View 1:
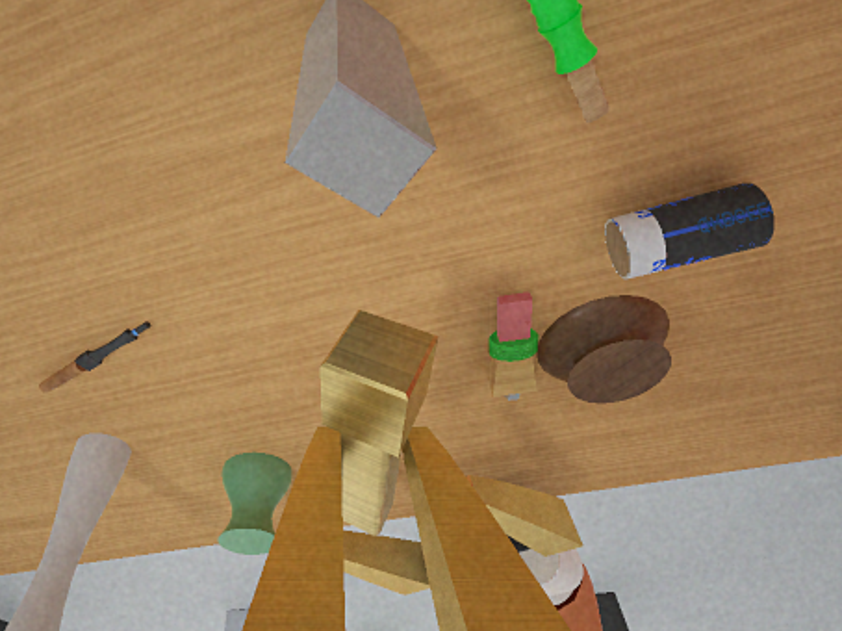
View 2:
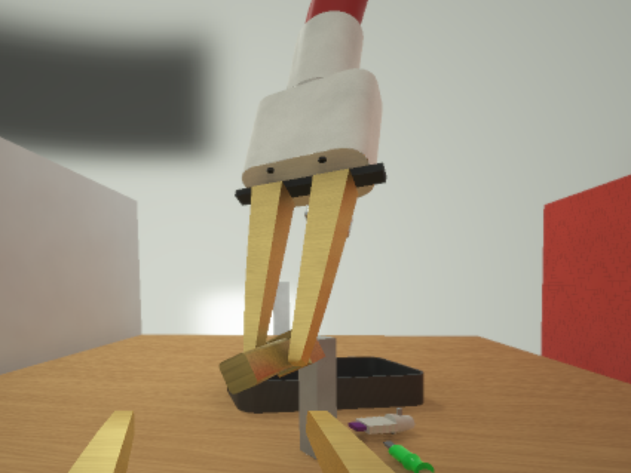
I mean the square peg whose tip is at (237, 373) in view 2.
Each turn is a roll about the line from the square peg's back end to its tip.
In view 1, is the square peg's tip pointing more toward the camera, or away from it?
Away

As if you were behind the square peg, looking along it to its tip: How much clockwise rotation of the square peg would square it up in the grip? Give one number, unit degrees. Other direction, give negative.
-27
